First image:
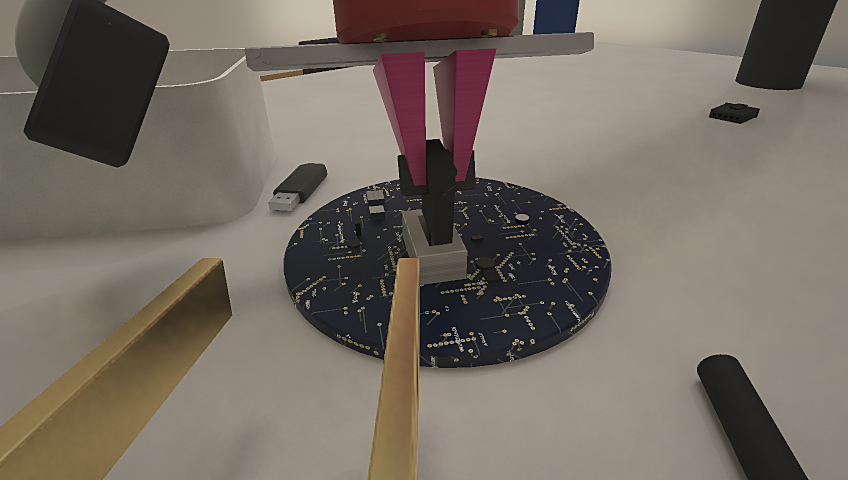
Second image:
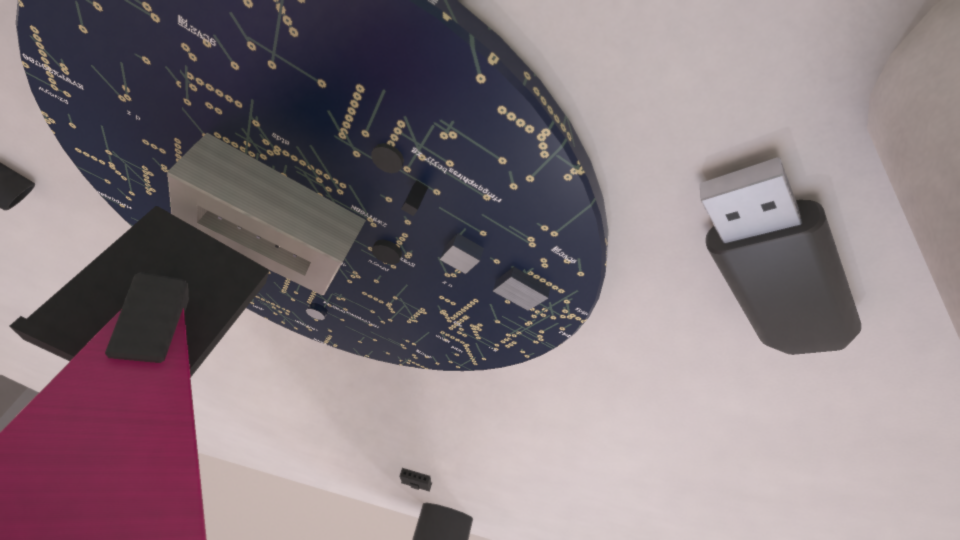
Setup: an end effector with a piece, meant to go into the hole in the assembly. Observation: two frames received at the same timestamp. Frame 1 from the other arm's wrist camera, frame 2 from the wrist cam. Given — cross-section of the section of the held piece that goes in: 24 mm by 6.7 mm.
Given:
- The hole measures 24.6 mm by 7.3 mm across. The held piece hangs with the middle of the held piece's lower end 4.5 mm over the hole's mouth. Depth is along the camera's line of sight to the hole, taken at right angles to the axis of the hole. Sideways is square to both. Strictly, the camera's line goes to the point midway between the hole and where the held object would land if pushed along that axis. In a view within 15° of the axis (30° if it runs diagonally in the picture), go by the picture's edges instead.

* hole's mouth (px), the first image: (431, 229)
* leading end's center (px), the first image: (436, 226)
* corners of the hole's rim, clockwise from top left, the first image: (417, 215), (434, 213), (448, 244), (429, 246)
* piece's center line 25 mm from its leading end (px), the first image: (437, 166)
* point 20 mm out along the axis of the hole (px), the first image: (431, 182)
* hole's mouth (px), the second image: (254, 242)
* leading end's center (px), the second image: (214, 245)
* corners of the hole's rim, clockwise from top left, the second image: (196, 204), (311, 262), (305, 275), (196, 222)
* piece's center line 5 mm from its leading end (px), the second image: (198, 263)
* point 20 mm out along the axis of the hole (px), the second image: (197, 320)
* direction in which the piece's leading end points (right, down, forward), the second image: [0.31, -0.74, 0.60]
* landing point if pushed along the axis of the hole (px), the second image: (227, 230)
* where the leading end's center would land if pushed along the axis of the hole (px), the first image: (436, 236)
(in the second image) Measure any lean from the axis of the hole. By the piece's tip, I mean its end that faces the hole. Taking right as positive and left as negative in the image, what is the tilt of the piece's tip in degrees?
4°
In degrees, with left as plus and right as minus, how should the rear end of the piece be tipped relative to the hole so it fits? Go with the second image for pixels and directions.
-4°
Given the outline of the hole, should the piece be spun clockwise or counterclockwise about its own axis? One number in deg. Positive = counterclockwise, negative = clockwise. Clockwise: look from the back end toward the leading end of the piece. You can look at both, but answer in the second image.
0
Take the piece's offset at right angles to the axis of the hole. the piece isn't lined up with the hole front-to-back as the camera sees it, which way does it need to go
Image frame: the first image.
back, away from the camera
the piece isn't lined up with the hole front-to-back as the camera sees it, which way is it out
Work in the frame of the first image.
forward, toward the camera
